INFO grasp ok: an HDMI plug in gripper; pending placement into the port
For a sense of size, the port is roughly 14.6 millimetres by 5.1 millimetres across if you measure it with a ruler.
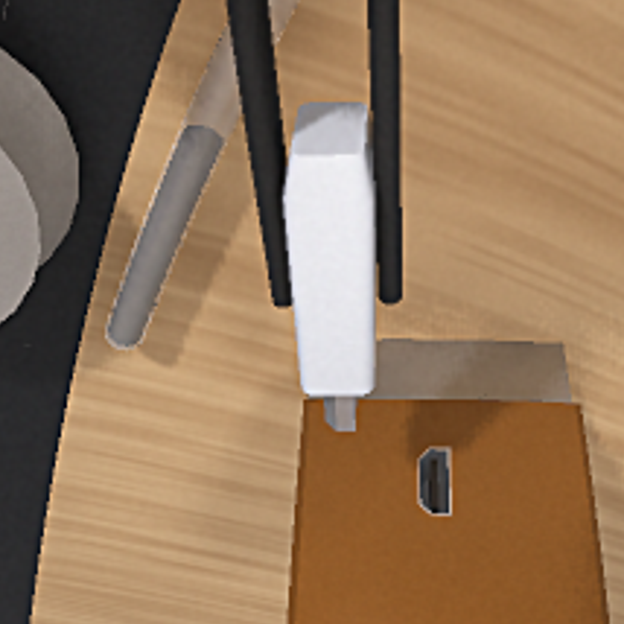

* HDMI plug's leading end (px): (342, 398)
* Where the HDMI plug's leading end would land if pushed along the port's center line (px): (350, 507)
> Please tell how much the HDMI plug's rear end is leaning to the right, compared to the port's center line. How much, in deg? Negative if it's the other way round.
+1
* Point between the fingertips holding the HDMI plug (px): (338, 285)
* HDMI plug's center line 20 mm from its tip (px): (337, 299)
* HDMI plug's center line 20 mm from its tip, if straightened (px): (334, 301)
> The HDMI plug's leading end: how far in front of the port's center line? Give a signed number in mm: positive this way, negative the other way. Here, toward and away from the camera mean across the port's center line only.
+5.8
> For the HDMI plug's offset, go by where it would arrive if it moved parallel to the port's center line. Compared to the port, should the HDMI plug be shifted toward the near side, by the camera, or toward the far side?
Toward the far side, 5.8 mm.
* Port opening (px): (434, 480)
